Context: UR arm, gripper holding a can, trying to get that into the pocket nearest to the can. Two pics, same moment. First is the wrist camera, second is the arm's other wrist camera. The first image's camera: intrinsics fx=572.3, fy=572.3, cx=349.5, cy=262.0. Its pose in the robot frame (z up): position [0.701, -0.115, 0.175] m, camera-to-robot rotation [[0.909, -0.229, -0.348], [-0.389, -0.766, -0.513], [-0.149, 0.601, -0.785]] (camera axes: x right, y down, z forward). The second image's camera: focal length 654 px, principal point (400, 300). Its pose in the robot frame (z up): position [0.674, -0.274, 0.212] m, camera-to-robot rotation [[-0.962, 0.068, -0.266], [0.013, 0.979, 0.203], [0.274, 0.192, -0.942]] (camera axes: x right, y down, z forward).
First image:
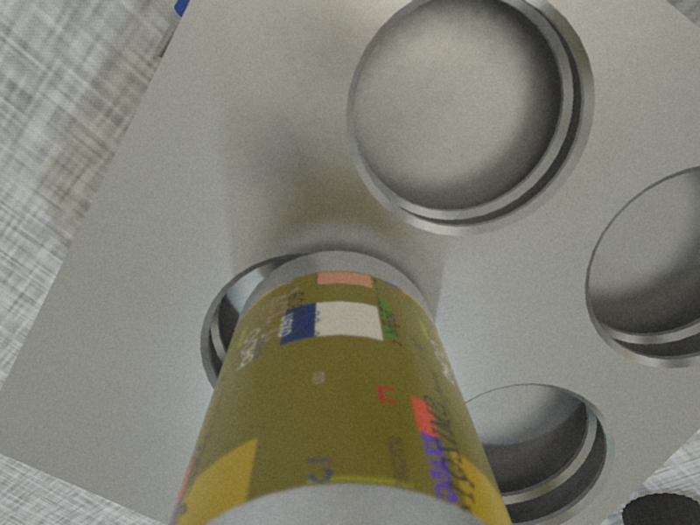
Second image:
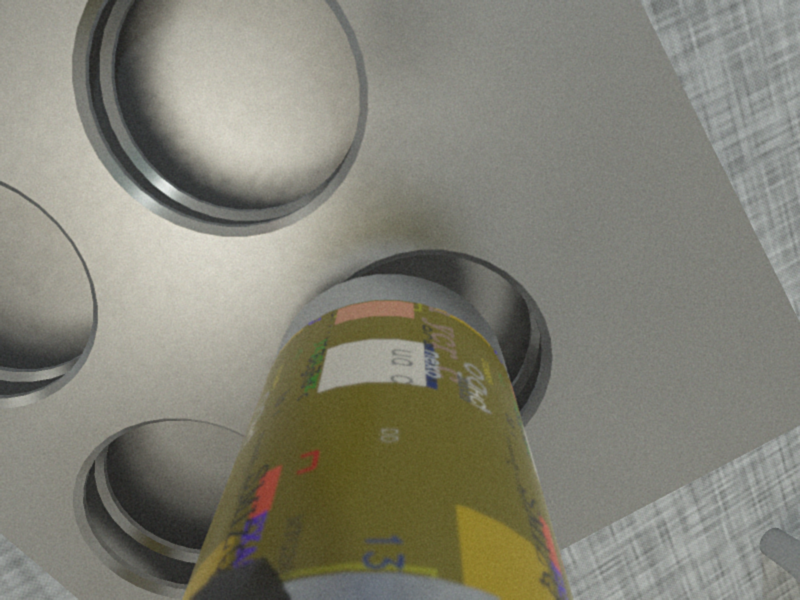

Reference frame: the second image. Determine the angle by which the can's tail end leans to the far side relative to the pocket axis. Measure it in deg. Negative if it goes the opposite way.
1
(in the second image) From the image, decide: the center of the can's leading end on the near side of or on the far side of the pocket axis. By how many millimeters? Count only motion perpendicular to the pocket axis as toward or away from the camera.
Far side, 1 mm
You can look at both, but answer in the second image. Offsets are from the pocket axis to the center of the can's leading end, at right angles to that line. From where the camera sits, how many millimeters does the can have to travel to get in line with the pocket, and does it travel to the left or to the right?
10 mm, to the right
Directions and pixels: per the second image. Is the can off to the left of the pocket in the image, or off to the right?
It's off to the left.
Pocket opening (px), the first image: (307, 352)
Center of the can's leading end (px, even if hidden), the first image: (335, 341)
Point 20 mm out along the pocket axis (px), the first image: (303, 390)
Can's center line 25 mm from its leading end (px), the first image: (336, 387)
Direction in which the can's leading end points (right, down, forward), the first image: [-0.03, -0.35, 0.94]
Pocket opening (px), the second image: (428, 367)
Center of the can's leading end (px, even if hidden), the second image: (390, 377)
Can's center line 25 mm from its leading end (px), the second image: (387, 433)
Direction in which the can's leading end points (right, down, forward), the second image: [0.01, -0.40, 0.92]
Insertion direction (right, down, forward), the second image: [-0.02, -0.38, 0.93]
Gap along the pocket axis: 3 mm
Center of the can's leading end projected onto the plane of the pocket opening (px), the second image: (390, 372)
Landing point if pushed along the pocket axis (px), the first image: (335, 337)
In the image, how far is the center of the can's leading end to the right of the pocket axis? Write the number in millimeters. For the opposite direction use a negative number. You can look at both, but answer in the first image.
9
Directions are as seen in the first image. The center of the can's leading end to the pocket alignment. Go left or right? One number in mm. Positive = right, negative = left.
-9
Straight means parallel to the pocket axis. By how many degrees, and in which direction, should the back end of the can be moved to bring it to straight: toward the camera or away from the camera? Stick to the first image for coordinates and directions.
2°, away from the camera
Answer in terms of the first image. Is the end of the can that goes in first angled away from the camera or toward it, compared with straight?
away
